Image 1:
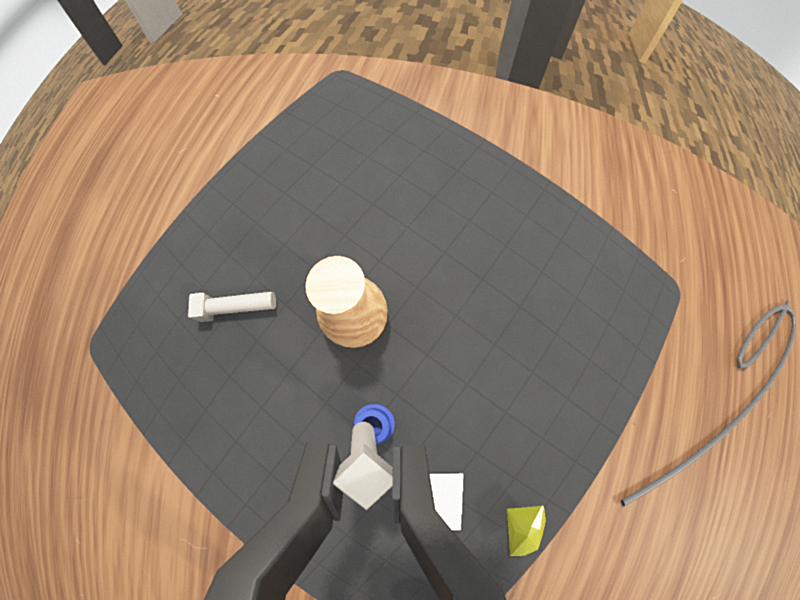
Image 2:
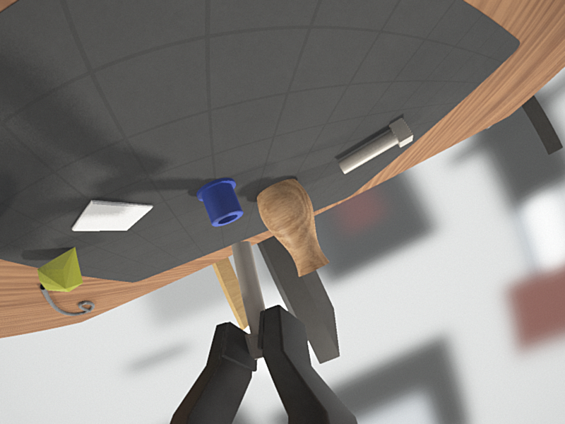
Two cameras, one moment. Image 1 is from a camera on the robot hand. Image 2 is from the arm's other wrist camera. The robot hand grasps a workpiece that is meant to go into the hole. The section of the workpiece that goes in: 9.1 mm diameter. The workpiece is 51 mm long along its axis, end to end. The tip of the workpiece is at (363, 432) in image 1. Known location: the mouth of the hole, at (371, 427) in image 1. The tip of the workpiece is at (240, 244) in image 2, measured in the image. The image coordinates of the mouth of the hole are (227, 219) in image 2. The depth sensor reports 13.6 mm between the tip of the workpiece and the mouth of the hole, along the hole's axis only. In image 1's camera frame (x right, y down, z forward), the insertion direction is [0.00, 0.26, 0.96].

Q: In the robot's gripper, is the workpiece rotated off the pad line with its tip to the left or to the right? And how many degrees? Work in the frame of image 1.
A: Left, 7 degrees
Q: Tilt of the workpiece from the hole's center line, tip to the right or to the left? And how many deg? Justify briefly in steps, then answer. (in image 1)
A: Tip at (363, 432)
50 mm back along its center line: (365, 481)
If it were straight, that would be at (342, 451)
The difference has a component of 21.6 px to the right
At about 3.52 px/mm, that's 21.6 / 3.52 = 6.1 mm
Its rear end leans asin(6.1 / 50) = 7° that way, so its tip points to the left
=> Left, 7 degrees
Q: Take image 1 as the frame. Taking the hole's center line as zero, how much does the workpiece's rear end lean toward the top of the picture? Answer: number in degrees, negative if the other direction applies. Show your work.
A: Tip at (363, 432)
50 mm back along its center line: (365, 481)
If it were straight, that would be at (342, 451)
The difference has a component of 30.5 px toward the bottom of the picture
At about 3.36 px/mm, that's 30.5 / 3.36 = 9.1 mm
Its rear end leans asin(9.1 / 50) = 10° that way, so its tip points toward the top of the picture
=> -10
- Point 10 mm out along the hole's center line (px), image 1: (369, 429)
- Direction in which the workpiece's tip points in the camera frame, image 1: [-0.12, 0.08, 0.99]
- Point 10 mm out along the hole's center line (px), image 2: (235, 238)
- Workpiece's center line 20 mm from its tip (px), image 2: (250, 286)
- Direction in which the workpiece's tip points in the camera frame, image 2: [-0.24, -0.92, 0.32]
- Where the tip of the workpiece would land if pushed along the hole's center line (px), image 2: (229, 217)
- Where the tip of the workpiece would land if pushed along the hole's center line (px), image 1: (366, 429)
